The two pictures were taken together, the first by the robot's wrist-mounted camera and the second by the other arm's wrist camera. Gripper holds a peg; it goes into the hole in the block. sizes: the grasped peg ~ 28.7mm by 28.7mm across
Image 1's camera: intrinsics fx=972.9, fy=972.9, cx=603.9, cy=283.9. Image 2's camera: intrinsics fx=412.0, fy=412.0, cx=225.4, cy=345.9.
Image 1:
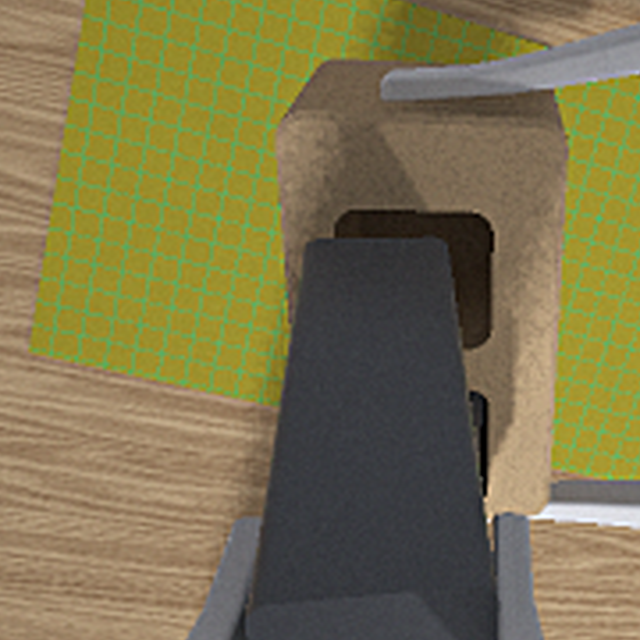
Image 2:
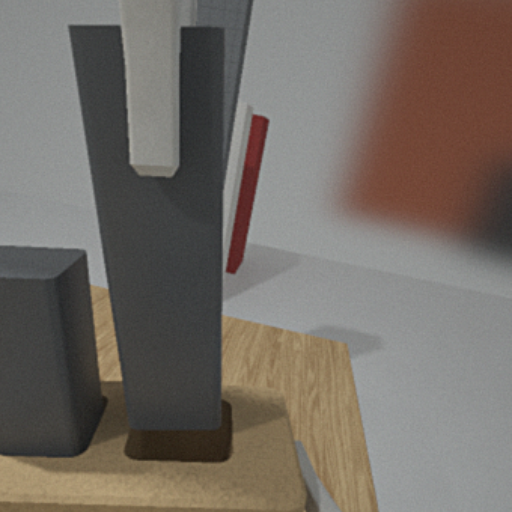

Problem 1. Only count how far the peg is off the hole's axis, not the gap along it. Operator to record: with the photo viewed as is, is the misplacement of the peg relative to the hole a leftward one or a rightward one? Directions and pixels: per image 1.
Leftward
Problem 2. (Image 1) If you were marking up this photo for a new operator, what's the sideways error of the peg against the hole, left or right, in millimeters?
Left, 6.8 mm
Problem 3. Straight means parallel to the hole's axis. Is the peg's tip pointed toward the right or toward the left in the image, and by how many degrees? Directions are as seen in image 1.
Toward the left, 6°
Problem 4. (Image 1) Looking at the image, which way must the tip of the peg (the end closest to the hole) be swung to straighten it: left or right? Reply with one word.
right
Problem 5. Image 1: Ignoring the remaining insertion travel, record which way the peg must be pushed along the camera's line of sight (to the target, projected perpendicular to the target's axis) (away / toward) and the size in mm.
Toward, 3.1 mm
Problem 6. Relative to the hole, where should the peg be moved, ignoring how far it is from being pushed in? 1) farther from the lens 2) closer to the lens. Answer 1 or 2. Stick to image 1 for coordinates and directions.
2
